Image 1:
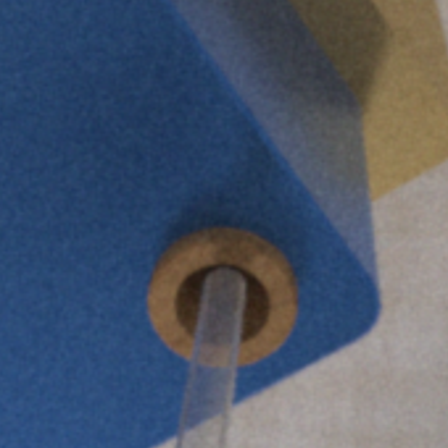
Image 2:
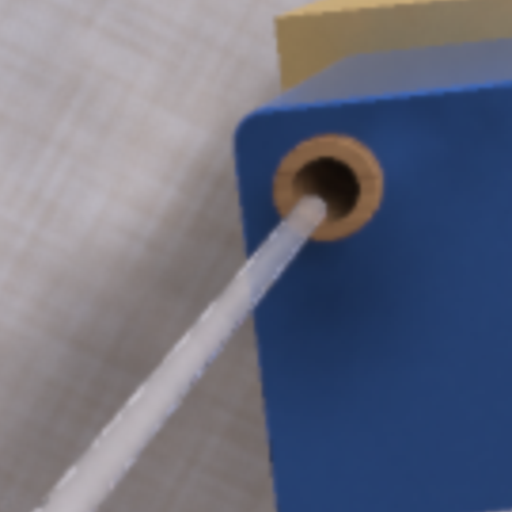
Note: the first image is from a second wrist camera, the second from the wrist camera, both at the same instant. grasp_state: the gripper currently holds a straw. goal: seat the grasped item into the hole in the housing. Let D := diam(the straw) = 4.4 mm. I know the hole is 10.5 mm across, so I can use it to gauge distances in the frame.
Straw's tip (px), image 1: x=224, y=287
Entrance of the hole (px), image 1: x=222, y=305
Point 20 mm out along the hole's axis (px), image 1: x=215, y=409
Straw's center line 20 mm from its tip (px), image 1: x=213, y=367
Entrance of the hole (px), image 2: x=325, y=190
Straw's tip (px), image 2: x=311, y=209
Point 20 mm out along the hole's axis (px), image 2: x=282, y=231
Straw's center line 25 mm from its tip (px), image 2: x=246, y=289
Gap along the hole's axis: 1 mm
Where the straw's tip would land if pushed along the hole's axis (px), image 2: x=314, y=206
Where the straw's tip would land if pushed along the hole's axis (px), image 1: x=225, y=281

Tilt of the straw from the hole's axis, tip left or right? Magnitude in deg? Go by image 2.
2.2° right

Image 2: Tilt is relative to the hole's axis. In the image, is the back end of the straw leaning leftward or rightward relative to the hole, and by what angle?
Leftward, 2.2°

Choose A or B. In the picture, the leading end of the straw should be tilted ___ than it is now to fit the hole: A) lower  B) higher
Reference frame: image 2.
A

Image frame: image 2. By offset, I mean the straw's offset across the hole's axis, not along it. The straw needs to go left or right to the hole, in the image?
Right

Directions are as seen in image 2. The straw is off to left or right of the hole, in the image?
Left

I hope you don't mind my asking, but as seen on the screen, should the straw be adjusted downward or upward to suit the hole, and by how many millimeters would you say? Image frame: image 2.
Upward, 3 mm

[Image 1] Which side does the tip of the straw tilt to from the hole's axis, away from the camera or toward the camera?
Away

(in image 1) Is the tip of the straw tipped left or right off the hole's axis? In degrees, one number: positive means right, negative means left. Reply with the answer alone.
1.8
